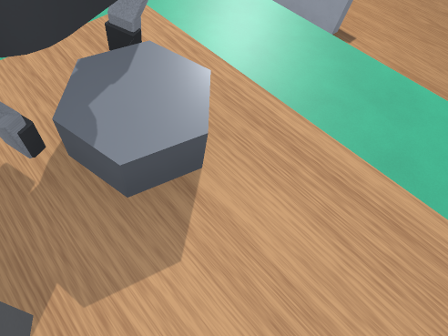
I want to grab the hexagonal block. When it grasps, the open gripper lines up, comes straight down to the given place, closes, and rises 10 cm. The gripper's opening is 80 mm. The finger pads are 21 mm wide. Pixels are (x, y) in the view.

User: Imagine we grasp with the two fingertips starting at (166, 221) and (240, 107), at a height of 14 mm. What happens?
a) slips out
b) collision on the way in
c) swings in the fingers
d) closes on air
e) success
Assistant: a
